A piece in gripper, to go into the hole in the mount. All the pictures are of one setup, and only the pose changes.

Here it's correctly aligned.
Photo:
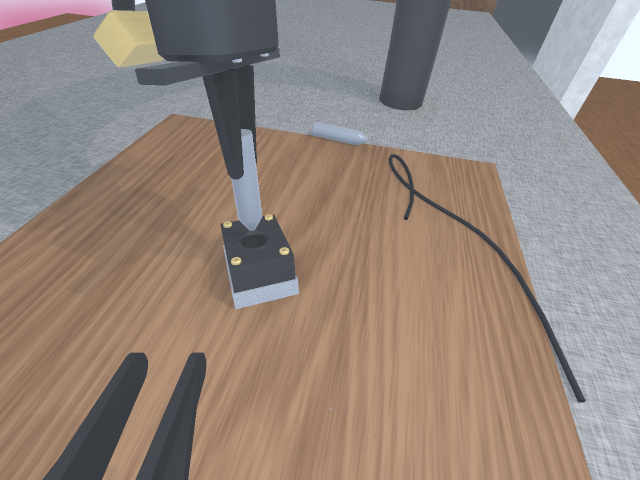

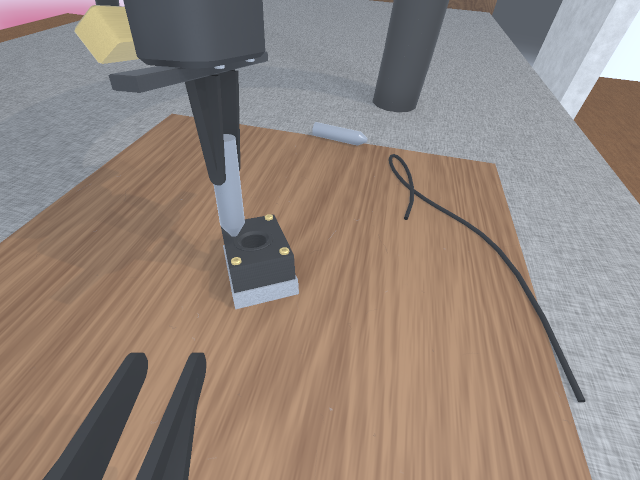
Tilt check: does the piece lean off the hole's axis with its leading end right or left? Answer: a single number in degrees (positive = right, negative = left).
-2
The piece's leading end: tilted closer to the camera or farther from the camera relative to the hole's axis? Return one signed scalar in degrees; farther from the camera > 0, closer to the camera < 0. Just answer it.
1
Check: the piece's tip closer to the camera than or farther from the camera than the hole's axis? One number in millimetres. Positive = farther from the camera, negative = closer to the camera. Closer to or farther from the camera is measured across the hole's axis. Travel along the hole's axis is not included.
-2.0
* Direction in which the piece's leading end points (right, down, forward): [-0.03, 0.83, 0.56]
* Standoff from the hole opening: 7.3 mm

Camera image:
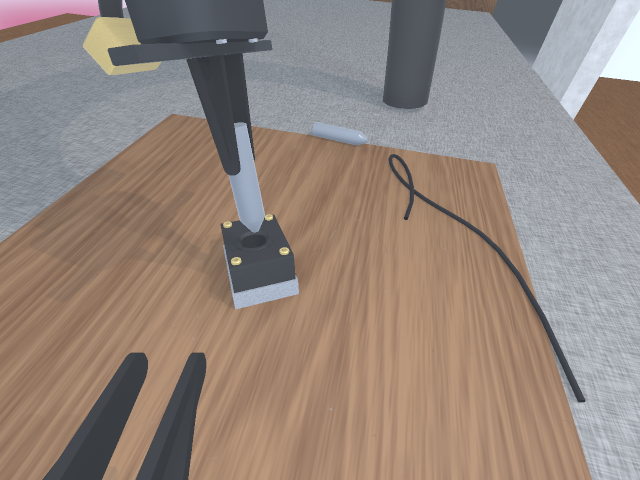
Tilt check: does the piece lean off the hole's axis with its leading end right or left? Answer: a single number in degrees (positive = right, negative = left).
4
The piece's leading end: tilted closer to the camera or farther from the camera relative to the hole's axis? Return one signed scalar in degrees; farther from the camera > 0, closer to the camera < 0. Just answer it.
-4
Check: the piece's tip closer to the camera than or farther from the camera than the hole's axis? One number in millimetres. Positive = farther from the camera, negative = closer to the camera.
-14.5
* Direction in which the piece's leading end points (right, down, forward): [0.10, 0.86, 0.50]
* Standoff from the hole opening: 15.5 mm

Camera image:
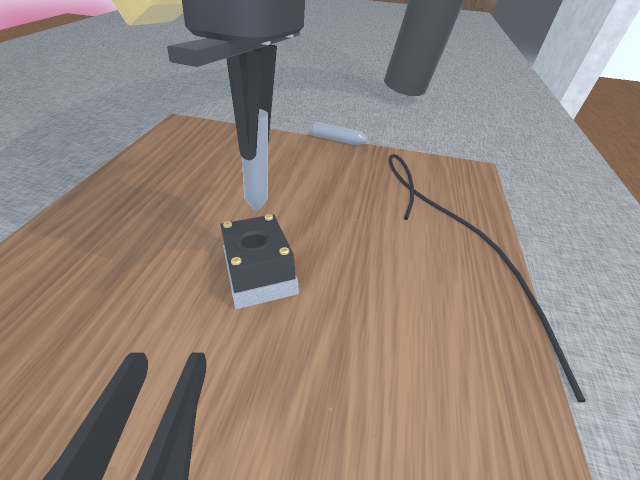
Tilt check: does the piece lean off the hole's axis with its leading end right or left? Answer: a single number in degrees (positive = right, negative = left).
-5
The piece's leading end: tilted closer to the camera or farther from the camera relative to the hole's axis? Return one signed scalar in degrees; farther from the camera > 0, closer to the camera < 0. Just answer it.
6
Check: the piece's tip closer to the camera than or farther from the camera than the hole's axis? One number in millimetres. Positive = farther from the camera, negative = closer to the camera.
8.9
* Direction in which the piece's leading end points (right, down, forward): [-0.09, 0.78, 0.61]
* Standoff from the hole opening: 20.0 mm

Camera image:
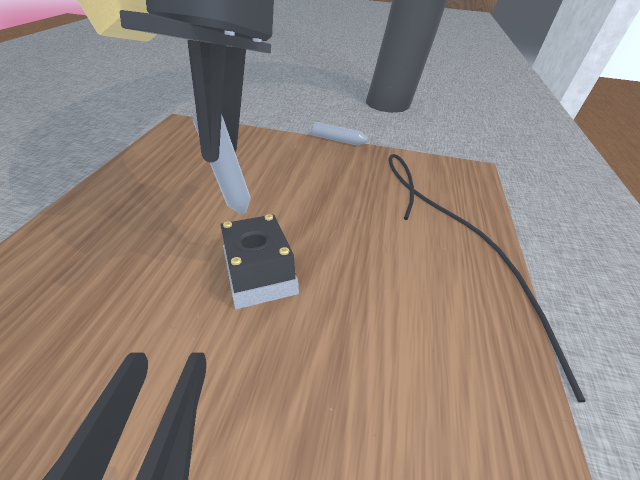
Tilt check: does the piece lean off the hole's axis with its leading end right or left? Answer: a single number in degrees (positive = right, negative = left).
10
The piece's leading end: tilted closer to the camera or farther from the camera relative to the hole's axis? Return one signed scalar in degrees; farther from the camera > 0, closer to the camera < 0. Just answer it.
4
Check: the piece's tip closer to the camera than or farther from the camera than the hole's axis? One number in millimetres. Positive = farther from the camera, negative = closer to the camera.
4.3
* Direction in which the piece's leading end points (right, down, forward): [0.16, 0.76, 0.63]
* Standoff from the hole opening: 21.0 mm
